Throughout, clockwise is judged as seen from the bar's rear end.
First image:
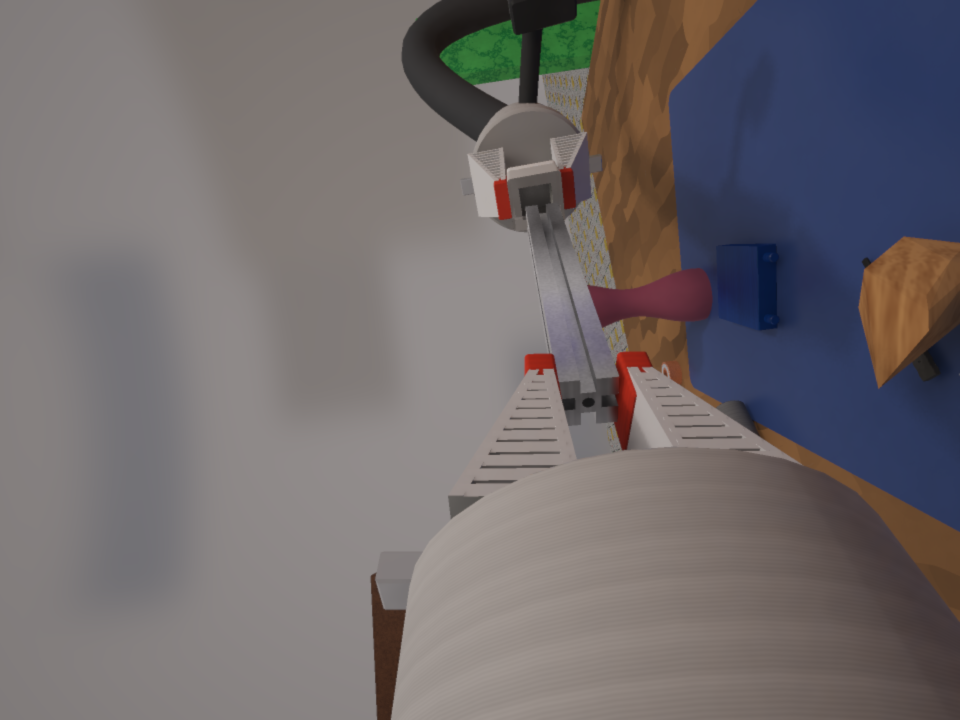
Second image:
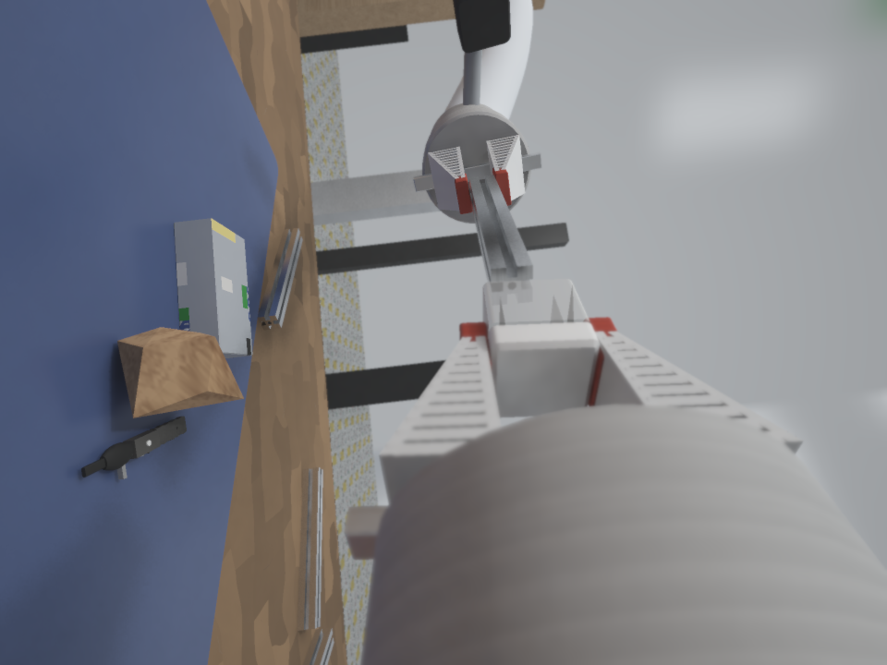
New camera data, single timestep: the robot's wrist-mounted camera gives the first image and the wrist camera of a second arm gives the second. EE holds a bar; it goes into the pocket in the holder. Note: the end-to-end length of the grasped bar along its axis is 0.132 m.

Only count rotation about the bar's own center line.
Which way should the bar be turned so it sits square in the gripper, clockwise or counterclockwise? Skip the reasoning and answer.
Clockwise
